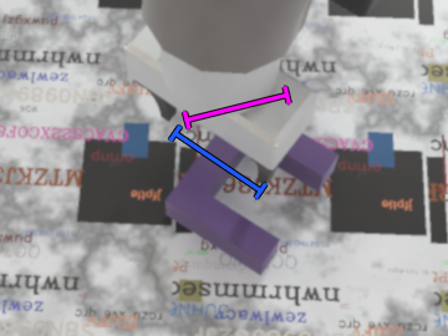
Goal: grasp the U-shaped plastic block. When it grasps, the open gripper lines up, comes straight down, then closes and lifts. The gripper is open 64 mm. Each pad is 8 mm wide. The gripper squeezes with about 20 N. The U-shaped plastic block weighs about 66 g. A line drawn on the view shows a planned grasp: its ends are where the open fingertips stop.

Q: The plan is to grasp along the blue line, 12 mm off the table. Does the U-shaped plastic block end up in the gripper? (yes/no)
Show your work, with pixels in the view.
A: Open fingertips: (175, 133) and (260, 190)
Way in: clear.
The fingers overlap it by 11 mm from their tips.
Width at the pads: 17 mm
Once gripped, the pads press on it head-on.
Weight: about 66 g
Center of mass: (242, 179), 18 mm horizontally from the middle of where it's gripped
The pads can hold that.
Answer: yes
